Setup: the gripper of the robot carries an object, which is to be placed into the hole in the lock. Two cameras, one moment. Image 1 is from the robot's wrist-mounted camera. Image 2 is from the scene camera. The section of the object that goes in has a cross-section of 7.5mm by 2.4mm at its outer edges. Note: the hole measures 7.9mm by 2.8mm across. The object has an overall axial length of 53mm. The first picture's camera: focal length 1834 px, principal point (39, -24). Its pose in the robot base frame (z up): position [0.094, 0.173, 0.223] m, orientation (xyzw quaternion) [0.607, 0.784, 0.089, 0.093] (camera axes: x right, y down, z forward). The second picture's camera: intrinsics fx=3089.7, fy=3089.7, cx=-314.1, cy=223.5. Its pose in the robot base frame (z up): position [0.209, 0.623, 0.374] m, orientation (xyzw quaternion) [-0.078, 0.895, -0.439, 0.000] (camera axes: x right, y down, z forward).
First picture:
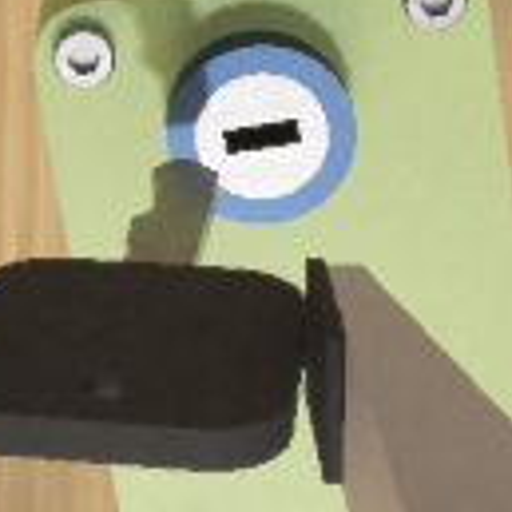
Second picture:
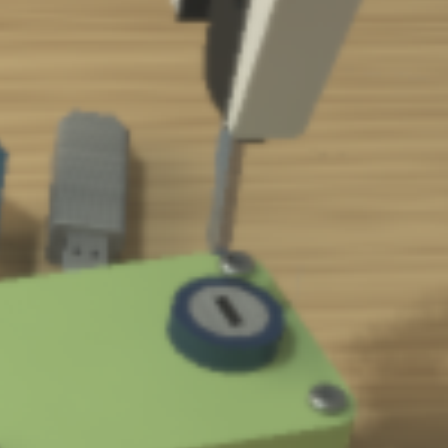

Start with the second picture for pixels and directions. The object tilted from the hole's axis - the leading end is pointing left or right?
right

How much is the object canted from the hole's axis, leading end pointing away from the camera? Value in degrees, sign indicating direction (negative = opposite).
-8

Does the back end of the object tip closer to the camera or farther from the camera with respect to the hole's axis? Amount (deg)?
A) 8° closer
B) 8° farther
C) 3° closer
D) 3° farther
B

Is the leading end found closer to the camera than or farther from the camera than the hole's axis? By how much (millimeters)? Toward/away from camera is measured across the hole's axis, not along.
7.0 mm farther

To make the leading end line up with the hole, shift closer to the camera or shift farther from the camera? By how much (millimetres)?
7.0 mm closer

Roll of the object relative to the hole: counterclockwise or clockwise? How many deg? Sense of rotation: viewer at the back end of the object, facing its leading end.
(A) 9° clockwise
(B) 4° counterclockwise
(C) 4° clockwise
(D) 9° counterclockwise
A

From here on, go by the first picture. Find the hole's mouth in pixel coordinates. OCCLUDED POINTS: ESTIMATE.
(261, 136)

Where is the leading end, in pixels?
(184, 170)

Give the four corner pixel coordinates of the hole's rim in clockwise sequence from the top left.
(221, 130), (298, 117), (302, 143), (225, 155)

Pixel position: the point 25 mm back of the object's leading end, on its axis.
(150, 277)

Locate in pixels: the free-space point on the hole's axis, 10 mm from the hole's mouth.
(270, 171)

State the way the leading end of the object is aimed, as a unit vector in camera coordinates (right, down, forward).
[0.19, -0.27, 0.94]

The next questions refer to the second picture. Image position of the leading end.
(216, 252)

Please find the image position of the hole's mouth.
(228, 311)

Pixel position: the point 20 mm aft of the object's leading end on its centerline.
(229, 149)

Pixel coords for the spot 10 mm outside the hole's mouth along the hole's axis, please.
(239, 265)

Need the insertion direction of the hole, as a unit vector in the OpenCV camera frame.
[-0.07, 0.79, 0.62]

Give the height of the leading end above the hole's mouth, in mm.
6.5

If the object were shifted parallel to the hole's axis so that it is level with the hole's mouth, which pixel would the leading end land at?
(209, 281)

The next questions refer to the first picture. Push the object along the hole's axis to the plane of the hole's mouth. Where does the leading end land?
(182, 148)

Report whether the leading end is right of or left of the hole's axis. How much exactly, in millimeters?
8.2 mm left

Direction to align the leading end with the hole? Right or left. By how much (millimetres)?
8.2 mm right
